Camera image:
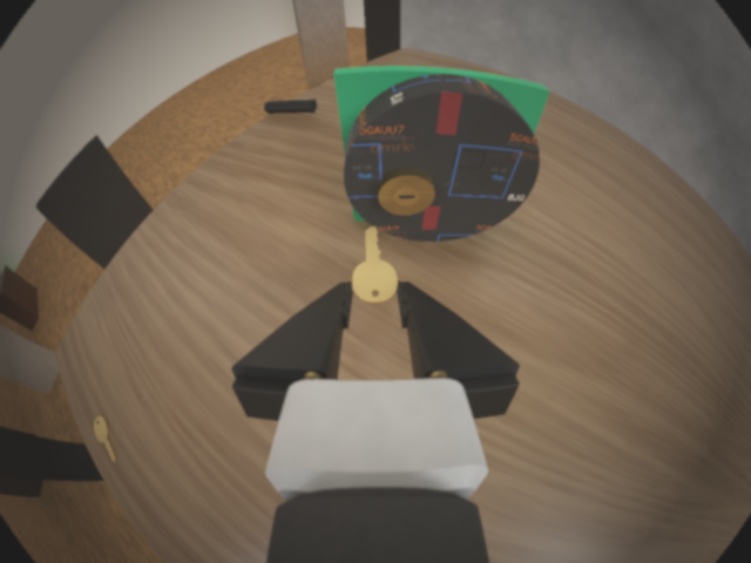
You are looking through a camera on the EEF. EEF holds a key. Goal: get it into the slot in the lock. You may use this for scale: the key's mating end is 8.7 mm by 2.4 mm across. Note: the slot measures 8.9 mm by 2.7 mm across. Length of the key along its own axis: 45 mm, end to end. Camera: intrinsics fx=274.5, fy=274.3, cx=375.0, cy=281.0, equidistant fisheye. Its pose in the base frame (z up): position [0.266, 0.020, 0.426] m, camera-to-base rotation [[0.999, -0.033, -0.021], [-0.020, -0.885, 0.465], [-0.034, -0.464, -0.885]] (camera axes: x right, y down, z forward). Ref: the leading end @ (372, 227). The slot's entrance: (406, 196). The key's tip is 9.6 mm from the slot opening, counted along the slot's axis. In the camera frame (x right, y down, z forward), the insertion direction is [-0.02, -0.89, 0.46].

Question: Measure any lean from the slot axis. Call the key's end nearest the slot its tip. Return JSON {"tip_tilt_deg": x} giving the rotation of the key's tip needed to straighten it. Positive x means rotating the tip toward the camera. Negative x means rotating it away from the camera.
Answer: {"tip_tilt_deg": -8}
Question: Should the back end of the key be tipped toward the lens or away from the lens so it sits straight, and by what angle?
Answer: Toward the lens, 8°
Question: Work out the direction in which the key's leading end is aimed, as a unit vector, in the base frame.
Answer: [-0.01, 0.99, 0.15]
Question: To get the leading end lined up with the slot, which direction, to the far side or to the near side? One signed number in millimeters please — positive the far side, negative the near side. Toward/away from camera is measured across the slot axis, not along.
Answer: -14.3
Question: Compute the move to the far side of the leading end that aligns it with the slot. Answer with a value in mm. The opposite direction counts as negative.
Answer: -14.3
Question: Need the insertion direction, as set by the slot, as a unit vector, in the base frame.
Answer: [0.00, 1.00, 0.00]
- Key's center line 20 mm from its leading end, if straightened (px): (373, 256)
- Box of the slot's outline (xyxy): [398, 195, 414, 198]
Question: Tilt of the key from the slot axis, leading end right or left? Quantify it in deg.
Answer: 0°
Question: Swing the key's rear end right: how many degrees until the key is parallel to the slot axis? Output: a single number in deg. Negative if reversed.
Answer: 0
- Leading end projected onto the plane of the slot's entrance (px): (372, 215)
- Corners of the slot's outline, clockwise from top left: (398, 195), (414, 195), (414, 198), (398, 198)
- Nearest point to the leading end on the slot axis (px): (408, 209)
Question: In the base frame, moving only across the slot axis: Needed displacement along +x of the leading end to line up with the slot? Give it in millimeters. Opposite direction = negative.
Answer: 20.0
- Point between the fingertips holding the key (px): (374, 287)
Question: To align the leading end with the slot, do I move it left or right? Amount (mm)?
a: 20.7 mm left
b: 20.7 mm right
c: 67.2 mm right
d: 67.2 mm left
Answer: b
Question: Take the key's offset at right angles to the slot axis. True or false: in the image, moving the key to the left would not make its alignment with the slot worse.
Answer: False
